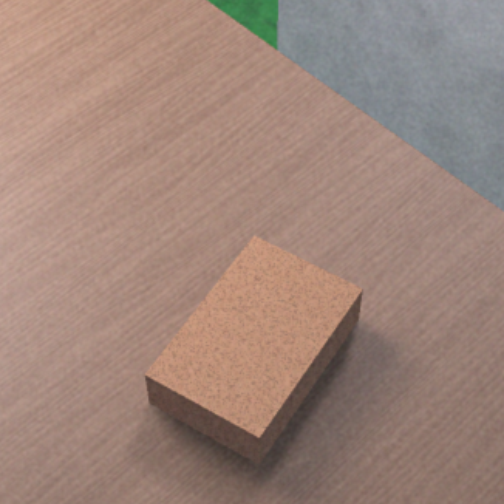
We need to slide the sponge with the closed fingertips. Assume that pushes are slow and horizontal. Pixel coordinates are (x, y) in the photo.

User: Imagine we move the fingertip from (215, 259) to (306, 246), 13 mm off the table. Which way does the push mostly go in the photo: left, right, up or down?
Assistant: right

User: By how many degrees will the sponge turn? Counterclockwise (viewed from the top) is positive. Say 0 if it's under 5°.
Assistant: -19
